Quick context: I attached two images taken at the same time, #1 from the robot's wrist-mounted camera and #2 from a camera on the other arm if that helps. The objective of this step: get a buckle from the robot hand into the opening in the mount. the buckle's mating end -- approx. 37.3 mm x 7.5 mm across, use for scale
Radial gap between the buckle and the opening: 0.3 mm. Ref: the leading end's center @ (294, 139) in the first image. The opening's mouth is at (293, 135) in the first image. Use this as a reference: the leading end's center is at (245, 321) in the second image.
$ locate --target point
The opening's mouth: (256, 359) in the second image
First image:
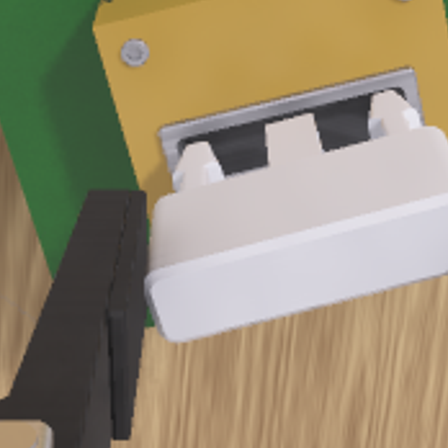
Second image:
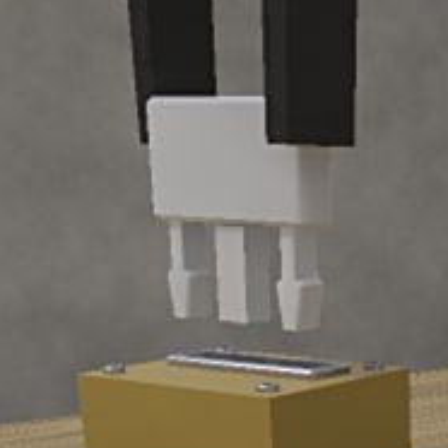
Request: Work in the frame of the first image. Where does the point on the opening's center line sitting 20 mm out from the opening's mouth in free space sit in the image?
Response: (306, 183)
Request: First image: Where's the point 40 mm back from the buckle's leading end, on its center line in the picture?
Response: (313, 260)
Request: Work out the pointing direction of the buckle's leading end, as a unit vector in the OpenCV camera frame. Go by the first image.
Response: [0.00, -0.34, 0.94]
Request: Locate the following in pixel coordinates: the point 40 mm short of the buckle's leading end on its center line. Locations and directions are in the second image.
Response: (236, 115)
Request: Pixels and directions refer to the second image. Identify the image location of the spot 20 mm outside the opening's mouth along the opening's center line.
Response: (249, 263)
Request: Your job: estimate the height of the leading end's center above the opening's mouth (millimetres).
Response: 8 mm
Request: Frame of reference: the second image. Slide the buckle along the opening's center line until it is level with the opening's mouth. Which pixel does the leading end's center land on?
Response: (248, 361)
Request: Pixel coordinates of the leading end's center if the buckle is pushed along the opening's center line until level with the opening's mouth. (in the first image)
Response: (290, 121)
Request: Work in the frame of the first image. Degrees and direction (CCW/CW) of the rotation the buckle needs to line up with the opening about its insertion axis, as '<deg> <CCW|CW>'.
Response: 3 CW
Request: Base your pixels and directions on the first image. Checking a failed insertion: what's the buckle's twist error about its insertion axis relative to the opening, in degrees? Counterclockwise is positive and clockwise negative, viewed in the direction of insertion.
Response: 3°
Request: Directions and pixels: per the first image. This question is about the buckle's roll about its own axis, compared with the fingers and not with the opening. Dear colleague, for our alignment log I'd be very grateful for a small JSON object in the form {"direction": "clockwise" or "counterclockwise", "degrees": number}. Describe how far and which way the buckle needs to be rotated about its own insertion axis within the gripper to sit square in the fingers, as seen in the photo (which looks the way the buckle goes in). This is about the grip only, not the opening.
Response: {"direction": "clockwise", "degrees": 16}
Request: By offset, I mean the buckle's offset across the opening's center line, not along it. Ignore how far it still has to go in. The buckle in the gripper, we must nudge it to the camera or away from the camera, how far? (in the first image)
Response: Away from the camera, 2 mm.
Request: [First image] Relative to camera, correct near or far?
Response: Far
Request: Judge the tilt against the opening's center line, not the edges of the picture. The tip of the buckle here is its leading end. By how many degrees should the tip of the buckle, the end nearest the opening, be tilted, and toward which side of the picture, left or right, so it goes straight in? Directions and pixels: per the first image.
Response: 2° to the left
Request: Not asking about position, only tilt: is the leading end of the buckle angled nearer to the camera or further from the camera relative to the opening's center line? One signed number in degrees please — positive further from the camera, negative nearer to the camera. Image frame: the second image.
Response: 1
